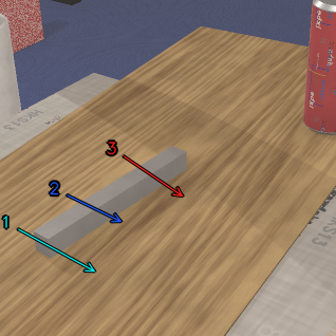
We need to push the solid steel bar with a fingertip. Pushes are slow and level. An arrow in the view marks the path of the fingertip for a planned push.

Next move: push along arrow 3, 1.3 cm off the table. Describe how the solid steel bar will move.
It slides, and turns clockwise by about 35° (seen from above).
